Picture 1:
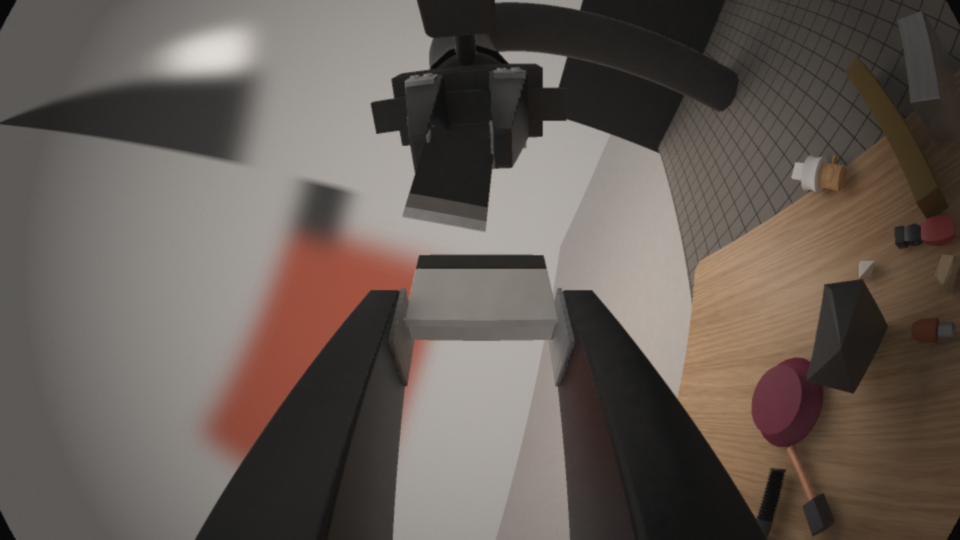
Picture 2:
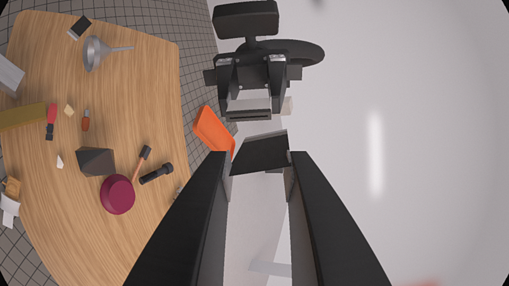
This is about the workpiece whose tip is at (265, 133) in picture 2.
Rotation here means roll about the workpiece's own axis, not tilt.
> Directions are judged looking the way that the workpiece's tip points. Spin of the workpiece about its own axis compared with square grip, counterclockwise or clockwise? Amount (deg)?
counterclockwise, 15°
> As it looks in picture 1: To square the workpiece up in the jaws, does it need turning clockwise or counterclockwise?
counterclockwise
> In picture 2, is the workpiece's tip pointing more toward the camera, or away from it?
away
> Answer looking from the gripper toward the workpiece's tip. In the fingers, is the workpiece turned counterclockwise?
yes
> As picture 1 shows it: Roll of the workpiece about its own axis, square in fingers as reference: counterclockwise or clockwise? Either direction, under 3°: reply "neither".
clockwise
